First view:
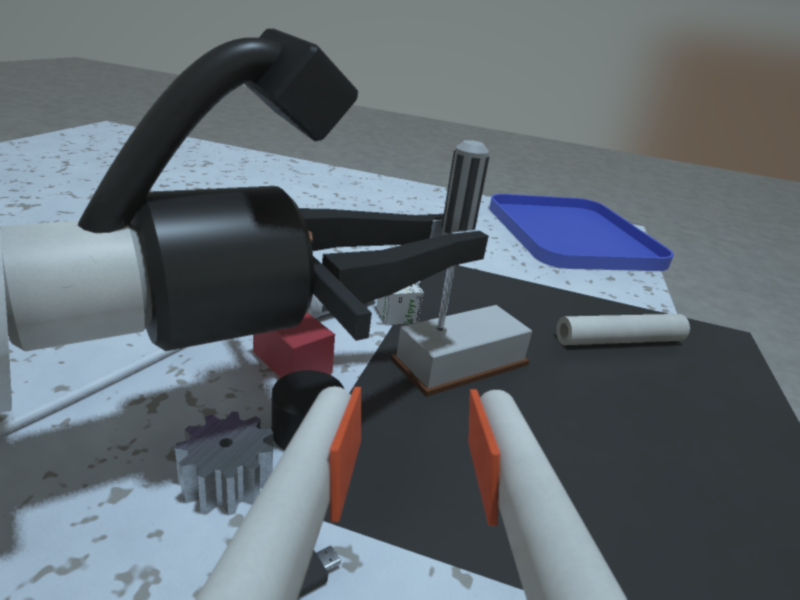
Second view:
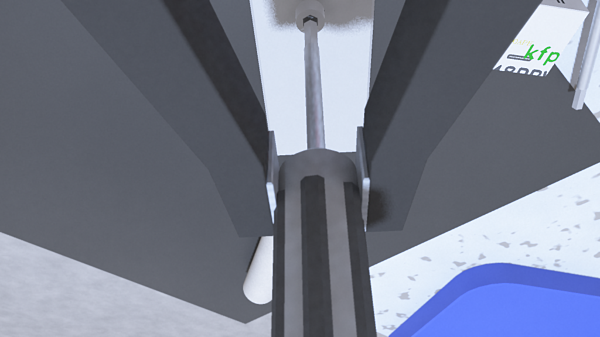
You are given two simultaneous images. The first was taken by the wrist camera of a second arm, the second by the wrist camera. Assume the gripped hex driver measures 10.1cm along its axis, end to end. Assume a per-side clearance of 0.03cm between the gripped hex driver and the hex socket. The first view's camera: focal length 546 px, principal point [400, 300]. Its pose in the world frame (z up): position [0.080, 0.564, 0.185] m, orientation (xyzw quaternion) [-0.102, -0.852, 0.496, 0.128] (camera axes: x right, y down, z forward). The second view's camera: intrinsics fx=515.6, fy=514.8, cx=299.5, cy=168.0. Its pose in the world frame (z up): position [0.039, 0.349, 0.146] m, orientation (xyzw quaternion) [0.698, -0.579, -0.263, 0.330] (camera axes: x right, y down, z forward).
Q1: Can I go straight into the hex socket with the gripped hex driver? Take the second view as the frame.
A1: Yes. It's lined up and straight, so push it straight in.
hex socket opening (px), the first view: [440, 329]
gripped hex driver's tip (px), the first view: [440, 326]
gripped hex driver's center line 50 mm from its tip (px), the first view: [455, 243]
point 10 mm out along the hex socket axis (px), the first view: [442, 313]
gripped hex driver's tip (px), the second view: [310, 25]
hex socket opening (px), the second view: [310, 22]
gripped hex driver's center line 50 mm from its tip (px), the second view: [317, 173]
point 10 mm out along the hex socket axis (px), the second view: [311, 45]
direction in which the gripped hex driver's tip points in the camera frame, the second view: [-0.01, -0.76, 0.64]
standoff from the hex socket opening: 1.6 mm
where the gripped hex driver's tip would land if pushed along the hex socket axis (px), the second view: [310, 22]
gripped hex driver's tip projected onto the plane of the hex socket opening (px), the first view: [440, 329]
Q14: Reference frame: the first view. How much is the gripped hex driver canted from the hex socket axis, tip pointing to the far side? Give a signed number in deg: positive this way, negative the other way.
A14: 0
